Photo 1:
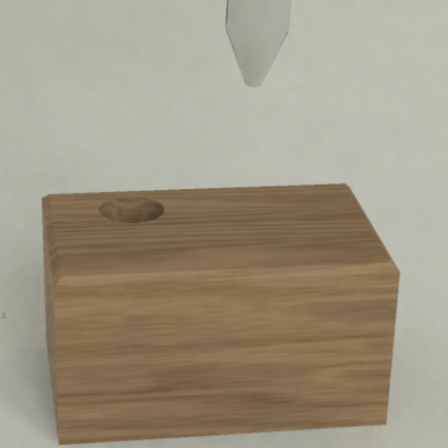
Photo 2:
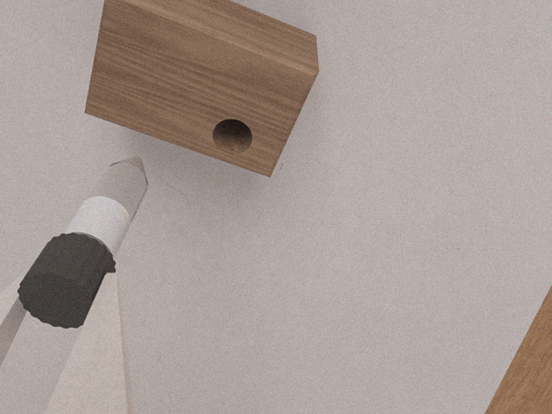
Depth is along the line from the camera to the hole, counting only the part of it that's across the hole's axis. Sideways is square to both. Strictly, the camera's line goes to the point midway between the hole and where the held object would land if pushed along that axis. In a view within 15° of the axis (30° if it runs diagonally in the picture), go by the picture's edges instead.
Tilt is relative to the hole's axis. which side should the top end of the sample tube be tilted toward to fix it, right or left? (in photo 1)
left
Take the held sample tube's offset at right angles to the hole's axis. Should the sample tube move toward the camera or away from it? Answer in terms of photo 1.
toward
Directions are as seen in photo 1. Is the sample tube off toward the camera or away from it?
away
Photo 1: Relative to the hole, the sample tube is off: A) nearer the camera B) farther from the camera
B
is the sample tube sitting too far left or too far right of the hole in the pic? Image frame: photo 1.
too far right
